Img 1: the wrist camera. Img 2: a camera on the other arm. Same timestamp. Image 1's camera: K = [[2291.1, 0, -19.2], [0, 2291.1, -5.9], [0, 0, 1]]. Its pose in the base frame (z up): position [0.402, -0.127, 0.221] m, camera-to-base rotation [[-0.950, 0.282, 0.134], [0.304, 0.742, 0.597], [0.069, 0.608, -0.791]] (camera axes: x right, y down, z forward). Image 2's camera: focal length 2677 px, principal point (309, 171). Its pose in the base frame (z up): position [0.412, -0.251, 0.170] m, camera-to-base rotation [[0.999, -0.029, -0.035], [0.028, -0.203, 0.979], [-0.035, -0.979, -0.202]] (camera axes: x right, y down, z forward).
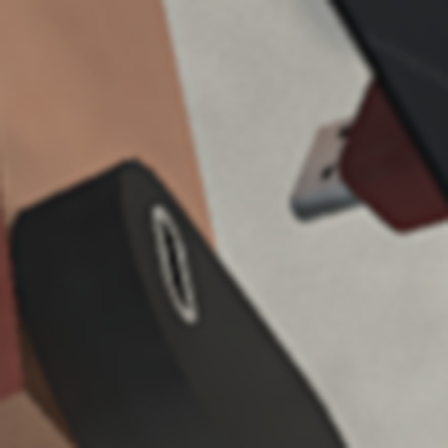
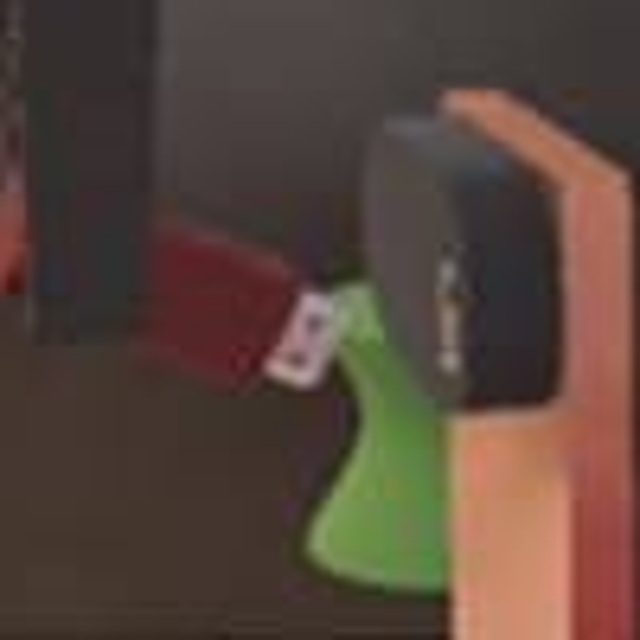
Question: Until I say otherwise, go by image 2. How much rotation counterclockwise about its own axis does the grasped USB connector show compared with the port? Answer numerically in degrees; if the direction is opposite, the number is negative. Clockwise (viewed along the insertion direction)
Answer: -8
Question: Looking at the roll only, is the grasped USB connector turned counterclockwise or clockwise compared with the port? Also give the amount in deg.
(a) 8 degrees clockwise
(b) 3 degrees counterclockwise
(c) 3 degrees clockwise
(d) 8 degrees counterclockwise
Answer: a
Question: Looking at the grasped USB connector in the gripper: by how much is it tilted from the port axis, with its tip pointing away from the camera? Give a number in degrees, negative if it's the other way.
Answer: 27
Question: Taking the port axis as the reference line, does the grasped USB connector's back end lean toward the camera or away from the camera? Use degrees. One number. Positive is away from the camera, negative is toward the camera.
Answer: -27
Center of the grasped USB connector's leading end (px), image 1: (312, 175)
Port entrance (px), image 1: (173, 263)
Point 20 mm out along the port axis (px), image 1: (436, 144)
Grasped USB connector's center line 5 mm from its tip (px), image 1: (365, 157)
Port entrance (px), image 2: (448, 317)
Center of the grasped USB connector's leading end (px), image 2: (327, 345)
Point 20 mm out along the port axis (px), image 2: (232, 335)
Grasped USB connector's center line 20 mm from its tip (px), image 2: (147, 278)
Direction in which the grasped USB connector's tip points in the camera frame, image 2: [0.78, 0.32, 0.53]
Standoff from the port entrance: 11 mm
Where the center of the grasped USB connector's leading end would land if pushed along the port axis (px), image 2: (450, 335)
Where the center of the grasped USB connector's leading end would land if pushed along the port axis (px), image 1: (165, 242)
